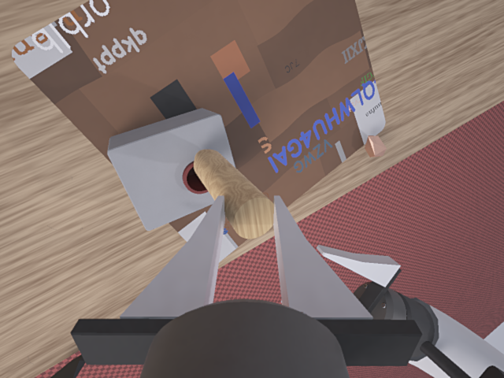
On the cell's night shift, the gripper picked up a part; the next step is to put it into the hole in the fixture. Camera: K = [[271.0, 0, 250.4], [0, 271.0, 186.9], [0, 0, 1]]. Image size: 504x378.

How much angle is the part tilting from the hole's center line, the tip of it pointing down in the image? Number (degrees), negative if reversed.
-3
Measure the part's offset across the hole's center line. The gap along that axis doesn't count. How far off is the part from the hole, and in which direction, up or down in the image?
19 mm up
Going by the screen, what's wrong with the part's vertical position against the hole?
It's high
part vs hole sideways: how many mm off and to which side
4 mm, right
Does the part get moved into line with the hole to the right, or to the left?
left
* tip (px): (204, 158)
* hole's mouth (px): (201, 177)
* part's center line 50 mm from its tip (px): (220, 177)
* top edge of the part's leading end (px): (203, 149)
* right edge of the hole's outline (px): (214, 175)
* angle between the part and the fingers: 24°
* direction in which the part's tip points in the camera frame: [-0.40, -0.39, 0.83]
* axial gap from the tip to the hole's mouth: 0.002 m
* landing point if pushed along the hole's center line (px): (203, 158)
